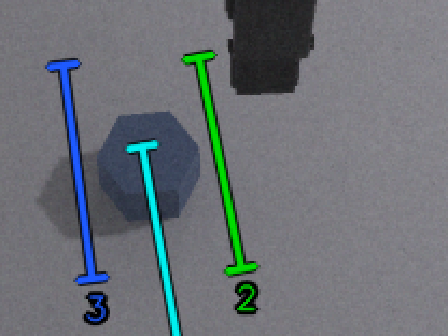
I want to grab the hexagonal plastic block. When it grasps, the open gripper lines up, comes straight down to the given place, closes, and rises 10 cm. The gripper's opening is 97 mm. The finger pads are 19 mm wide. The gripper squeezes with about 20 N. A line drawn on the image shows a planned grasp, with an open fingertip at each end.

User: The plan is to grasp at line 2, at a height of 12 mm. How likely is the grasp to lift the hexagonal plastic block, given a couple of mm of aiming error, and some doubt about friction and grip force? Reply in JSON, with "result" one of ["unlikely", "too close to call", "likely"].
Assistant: {"result": "unlikely"}
